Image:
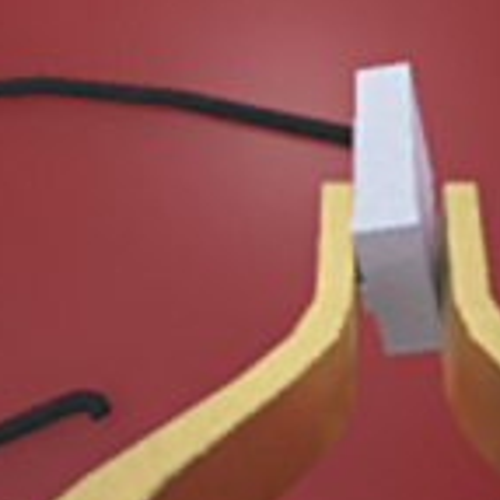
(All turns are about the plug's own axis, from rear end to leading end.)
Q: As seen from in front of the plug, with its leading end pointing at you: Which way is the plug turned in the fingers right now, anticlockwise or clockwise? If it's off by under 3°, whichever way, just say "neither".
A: clockwise
